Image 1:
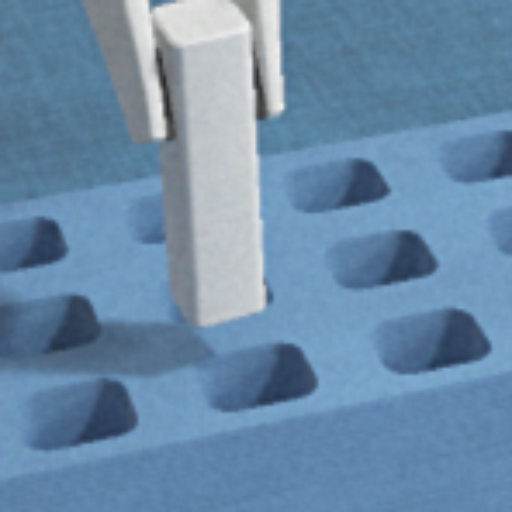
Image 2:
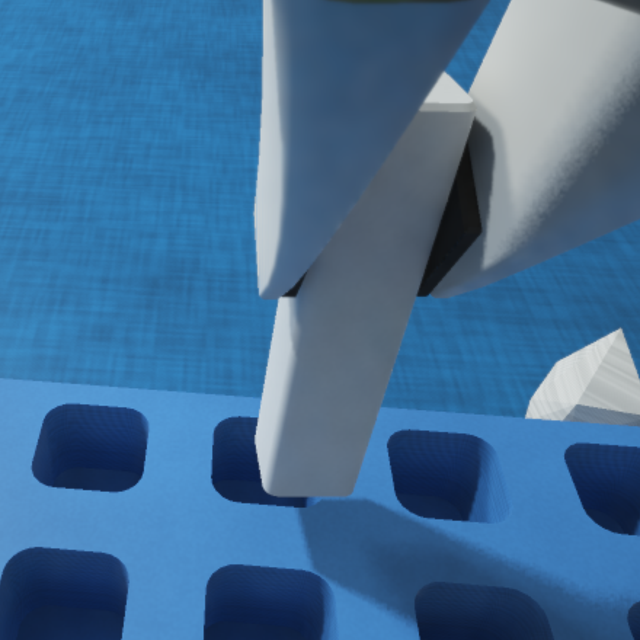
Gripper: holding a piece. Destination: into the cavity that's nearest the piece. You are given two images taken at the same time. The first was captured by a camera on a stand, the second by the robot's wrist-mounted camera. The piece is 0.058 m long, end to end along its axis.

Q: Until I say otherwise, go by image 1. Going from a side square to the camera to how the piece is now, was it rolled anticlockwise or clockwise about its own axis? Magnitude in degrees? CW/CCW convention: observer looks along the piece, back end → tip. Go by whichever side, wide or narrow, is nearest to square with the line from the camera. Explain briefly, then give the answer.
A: Across its tip, its midline runs from (182, 310) to (251, 291)
Square to the camera, that would run from (180, 304) to (253, 297)
So it's rolled about 18° anticlockwise
So: anticlockwise, 18 deg

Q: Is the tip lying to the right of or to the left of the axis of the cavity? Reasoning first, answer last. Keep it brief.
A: Tip at (217, 300), cavity at (255, 376)
Gap along the axis ≈ 10.9 mm
Pushed straight in, it lands at (221, 354)
Its miss has a component of 32.8 px to the left
Scale that way ≈ 5.69 px/mm
Offset = 32.8 / 5.69 = 5.8 mm
So: left

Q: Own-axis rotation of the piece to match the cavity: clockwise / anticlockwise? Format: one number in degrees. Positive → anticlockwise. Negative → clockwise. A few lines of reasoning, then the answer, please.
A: Across its tip, its midline runs from (182, 310) to (251, 291)
Matched to the cavity, that would run from (181, 308) to (252, 293)
So it's rolled about 6° anticlockwise
So: -6

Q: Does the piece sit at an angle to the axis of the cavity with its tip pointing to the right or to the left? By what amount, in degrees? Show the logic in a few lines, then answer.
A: Tip at (217, 300)
50 mm back along its center line: (202, 58)
If it were straight, that would be at (197, 46)
The difference has a component of 3.7 px to the right
At about 5.9 px/mm, that's 3.7 / 5.9 = 0.6 mm
Its back end leans asin(0.6 / 50) = 1° that way, so its tip points to the left
So: left, 1 deg

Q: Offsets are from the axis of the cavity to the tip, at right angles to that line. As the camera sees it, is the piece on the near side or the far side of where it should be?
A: the far side

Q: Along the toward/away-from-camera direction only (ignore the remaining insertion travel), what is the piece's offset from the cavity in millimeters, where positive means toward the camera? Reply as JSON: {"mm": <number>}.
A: {"mm": -8.7}

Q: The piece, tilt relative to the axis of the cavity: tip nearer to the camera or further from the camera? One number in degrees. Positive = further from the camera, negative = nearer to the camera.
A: 5

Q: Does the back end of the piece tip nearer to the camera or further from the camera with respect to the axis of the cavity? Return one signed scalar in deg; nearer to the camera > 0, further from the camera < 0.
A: 5
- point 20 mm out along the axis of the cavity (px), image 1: (248, 277)
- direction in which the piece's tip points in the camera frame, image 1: [0.00, 0.91, 0.42]
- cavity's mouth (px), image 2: (267, 459)
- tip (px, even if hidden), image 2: (302, 465)
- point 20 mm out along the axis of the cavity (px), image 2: (283, 381)
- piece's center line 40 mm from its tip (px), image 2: (356, 238)
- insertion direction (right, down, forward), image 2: [-0.02, 0.68, 0.73]
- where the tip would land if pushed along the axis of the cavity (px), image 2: (291, 505)
